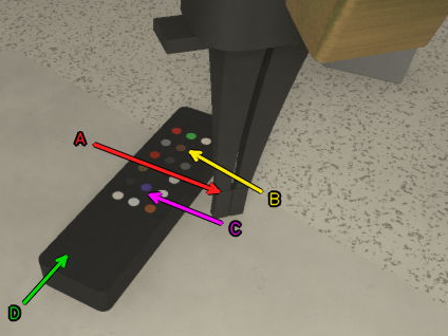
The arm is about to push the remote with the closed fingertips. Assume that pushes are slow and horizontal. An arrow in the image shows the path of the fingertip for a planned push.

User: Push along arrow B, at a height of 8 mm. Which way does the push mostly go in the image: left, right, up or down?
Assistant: left

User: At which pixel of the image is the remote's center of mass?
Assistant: (149, 195)

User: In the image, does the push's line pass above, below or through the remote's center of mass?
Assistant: Above it

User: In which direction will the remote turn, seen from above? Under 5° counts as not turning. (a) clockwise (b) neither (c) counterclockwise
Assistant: c
